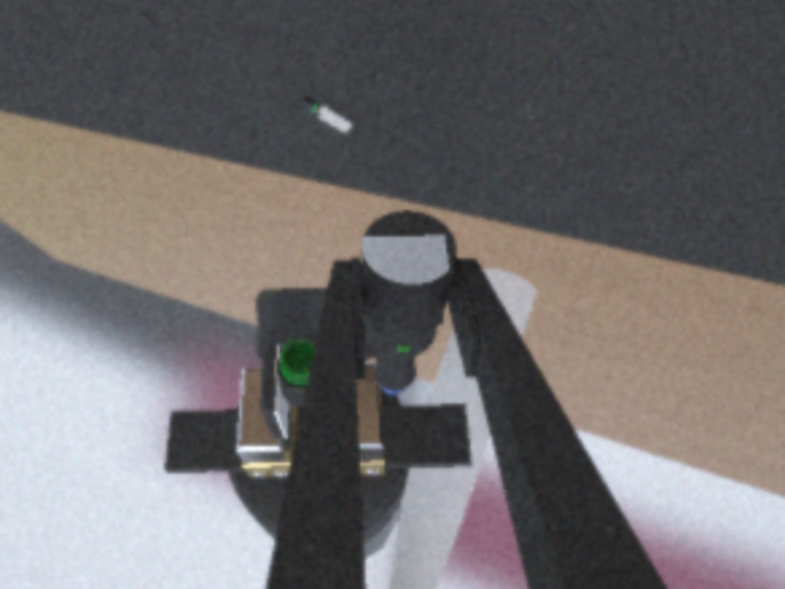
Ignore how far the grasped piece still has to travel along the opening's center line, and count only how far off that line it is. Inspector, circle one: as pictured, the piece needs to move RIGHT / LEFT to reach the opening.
Left
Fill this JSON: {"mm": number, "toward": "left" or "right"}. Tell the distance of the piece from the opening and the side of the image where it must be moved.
{"mm": 26, "toward": "left"}
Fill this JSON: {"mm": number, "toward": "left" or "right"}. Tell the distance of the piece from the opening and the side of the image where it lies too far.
{"mm": 26, "toward": "right"}
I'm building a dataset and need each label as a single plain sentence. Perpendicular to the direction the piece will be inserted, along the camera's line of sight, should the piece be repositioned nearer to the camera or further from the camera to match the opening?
It should be repositioned further from the camera.
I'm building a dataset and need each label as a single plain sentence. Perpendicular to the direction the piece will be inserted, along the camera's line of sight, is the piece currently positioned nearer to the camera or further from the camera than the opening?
It is positioned nearer to the camera.
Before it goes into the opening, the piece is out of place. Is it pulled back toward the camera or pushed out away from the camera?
Pulled back
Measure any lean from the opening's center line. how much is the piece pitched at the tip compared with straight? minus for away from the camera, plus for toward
+7.6°
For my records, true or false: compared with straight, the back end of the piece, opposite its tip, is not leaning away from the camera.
False
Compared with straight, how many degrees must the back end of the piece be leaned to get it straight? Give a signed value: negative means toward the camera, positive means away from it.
-7.6°
